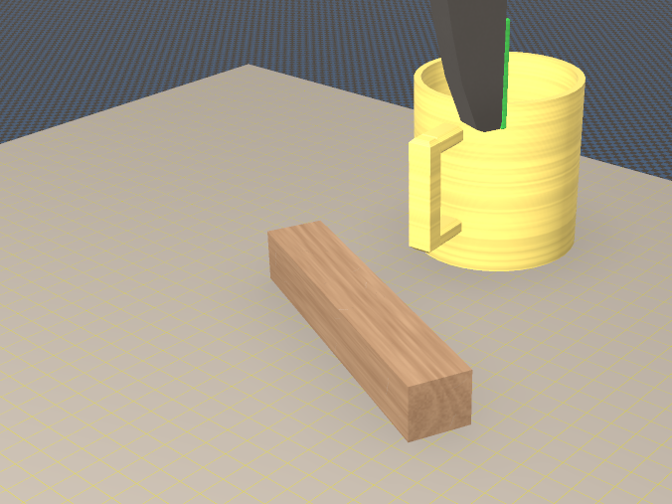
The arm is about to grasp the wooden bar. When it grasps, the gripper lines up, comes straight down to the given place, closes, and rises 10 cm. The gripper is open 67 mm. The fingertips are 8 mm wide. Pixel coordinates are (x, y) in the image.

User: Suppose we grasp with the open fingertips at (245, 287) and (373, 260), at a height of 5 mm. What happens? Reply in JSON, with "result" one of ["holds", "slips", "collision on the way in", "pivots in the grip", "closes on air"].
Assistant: {"result": "holds"}
